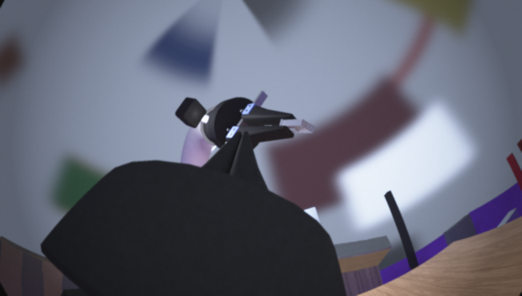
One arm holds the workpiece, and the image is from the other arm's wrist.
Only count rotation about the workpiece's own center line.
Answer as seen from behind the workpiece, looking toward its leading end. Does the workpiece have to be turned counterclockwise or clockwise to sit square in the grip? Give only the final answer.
Counterclockwise

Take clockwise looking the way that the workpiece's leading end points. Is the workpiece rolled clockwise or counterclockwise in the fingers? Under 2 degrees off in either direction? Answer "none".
Clockwise

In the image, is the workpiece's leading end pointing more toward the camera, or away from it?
Toward

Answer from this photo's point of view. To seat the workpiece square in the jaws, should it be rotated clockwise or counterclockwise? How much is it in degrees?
17 degrees clockwise

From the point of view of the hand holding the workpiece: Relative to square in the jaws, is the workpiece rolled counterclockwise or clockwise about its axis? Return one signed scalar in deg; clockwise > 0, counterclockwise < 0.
17
